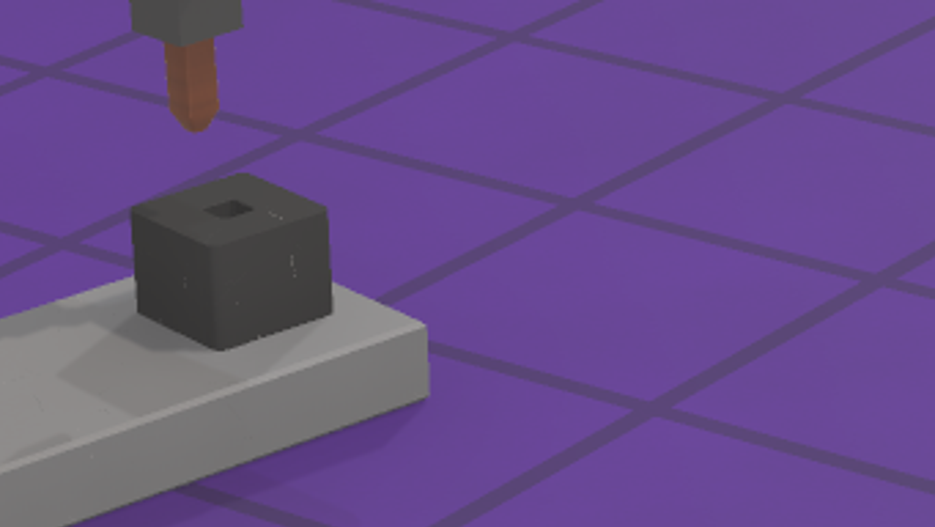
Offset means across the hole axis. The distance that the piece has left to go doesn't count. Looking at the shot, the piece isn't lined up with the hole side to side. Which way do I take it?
Right
